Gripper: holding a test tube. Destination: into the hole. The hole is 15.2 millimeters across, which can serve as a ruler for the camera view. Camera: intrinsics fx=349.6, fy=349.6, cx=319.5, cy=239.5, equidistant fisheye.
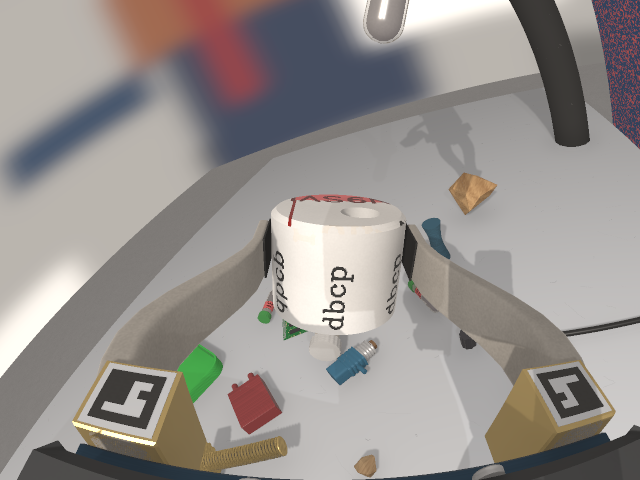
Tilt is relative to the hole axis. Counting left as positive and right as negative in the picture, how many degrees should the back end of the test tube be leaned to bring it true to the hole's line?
9°
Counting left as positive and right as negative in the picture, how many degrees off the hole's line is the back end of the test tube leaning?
-9°
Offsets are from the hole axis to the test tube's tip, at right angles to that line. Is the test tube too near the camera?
Yes
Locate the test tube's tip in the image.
x=379, y=42
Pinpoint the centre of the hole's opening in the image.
x=360, y=212
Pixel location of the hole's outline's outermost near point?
x=359, y=217
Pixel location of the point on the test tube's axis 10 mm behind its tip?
x=384, y=16
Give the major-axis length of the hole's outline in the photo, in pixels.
40
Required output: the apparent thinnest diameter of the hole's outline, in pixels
10
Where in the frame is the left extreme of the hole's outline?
x=340, y=211
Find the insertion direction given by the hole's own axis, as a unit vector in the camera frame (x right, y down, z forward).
[-0.03, 0.94, 0.34]
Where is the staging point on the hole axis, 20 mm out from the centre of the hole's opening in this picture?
x=363, y=159
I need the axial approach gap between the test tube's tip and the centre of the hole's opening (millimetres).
63
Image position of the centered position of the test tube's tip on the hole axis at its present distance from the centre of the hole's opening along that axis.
x=368, y=43
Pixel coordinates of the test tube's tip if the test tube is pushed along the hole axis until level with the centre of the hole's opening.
x=370, y=215
